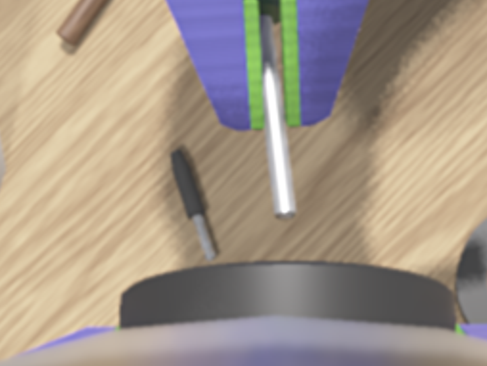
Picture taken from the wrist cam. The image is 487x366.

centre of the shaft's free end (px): (285, 219)
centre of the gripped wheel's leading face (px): (286, 298)
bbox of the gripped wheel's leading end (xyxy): [120, 259, 453, 325]
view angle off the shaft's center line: 73.0 deg
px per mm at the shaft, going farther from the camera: 1.7
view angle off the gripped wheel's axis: 78.7 deg
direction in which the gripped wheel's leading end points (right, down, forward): [0.00, -0.98, 0.20]
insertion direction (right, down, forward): [-0.11, -0.97, 0.20]
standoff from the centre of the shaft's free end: 14.5 mm
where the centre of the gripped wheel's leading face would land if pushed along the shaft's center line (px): (276, 215)
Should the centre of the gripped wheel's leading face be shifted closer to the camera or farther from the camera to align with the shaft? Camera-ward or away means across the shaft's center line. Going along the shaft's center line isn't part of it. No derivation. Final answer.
farther
